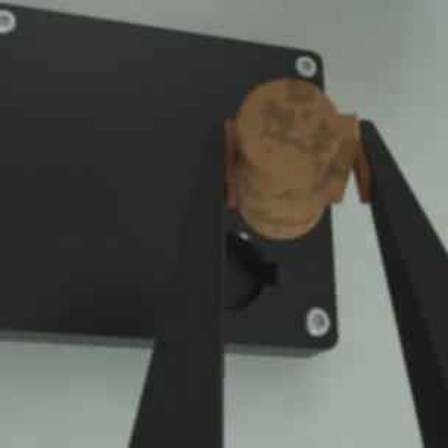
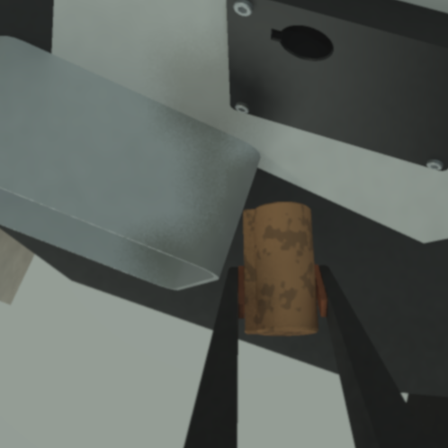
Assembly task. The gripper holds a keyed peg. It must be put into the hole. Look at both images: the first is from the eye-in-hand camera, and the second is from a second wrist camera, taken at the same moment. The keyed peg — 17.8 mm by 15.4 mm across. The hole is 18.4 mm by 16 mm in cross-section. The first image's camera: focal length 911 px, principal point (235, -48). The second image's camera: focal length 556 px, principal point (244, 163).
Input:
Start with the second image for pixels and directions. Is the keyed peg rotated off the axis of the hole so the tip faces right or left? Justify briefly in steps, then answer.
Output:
Tip at (281, 210)
30 mm back along its center line: (286, 328)
If it were straight, that would be at (246, 322)
The difference has a component of 40.5 px right
At about 4.12 px/mm, that's 40.5 / 4.12 = 9.8 mm
Its back end leans asin(9.8 / 30) = 19° that way, so its tip points left
Answer: left
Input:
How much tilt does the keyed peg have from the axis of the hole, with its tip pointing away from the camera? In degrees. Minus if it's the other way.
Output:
+2
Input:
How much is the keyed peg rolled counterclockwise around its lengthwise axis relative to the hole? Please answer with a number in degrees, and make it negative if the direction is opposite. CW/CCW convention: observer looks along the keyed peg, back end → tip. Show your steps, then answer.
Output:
Across its tip, its midline runs from (249, 211) to (313, 209)
Matched to the hole, that would run from (249, 211) to (313, 210)
So it's rolled about 1° counterclockwise
Answer: +1
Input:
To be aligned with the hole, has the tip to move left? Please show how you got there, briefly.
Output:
Tip at (281, 210), hole at (305, 43)
Gap along the axis ≈ 52.4 mm
Pushed straight in, it lands at (332, 50)
Its miss has a component of 27.0 px right
Scale that way ≈ 3.34 px/mm
Offset = 27.0 / 3.34 = 8.1 mm
Answer: yes
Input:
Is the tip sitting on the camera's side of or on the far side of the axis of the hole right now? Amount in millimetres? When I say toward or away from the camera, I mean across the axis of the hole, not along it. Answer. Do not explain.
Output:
camera's side, 0.8 mm
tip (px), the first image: (281, 194)
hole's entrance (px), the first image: (230, 268)
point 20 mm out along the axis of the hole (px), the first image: (261, 245)
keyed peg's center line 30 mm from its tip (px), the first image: (287, 129)
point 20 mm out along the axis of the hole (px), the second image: (287, 99)
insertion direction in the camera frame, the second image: [0.31, -0.88, 0.36]
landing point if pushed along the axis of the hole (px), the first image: (195, 267)
